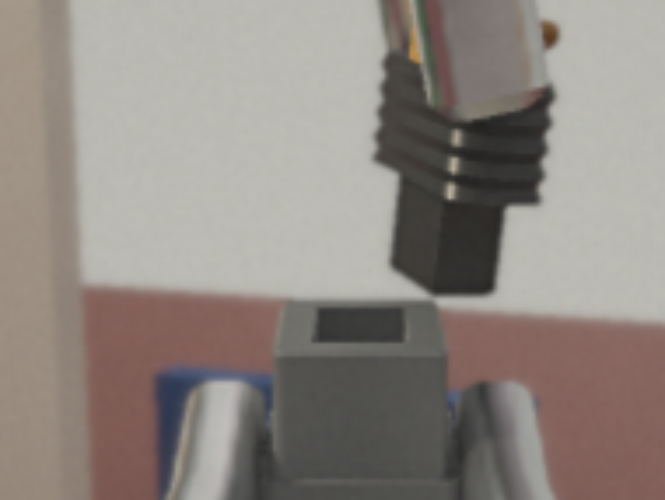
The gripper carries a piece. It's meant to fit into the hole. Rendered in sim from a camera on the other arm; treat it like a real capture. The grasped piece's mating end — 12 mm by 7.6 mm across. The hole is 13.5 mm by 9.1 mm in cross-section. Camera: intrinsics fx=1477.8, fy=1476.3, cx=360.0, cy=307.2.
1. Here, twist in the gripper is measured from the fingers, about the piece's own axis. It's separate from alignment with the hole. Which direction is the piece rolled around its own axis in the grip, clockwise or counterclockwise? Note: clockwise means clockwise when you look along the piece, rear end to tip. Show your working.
Across its tip, its midline runs from (411, 282) to (469, 282)
Square in the fingers, that would run from (408, 280) to (472, 284)
So it's rolled about 17° counterclockwise
=> Counterclockwise
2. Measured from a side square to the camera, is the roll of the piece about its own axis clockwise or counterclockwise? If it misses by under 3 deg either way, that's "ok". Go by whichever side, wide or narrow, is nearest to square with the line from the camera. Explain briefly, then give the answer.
Across its tip, its midline runs from (411, 282) to (469, 282)
Square to the camera, that would run from (408, 278) to (472, 286)
So it's rolled about 27° counterclockwise
=> Counterclockwise
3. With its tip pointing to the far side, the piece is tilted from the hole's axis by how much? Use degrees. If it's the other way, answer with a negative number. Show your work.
If it were straight, the piece would be seen about 76° from end-on
It's seen about 76° from end-on
Its rear end leans 76 - 76 = 0°
=> 0
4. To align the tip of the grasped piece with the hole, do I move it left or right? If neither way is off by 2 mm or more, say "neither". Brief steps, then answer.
Tip at (440, 282), hole at (360, 323)
Gap along the axis ≈ 0.7 mm
Pushed straight in, it lands at (440, 288)
Its miss has a component of 79.4 px right
Scale that way ≈ 9.39 px/mm
Offset = 79.4 / 9.39 = 8.5 mm
=> Left
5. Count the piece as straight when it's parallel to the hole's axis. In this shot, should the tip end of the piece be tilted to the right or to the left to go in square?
It should be tilted to the right.
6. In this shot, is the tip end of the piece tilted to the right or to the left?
It's tilted to the left.
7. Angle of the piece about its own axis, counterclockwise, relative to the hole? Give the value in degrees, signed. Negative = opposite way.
22
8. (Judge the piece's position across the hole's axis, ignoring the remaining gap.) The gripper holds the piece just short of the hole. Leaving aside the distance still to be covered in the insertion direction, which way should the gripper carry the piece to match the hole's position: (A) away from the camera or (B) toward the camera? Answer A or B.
B
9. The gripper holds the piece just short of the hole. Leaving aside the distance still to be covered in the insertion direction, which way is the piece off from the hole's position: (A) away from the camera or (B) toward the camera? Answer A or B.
A
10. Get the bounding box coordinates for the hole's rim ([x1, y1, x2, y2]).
[313, 306, 407, 341]
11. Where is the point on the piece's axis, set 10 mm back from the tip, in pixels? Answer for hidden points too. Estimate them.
(450, 194)
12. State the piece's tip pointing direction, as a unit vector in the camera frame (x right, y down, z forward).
[-0.10, 0.96, 0.26]
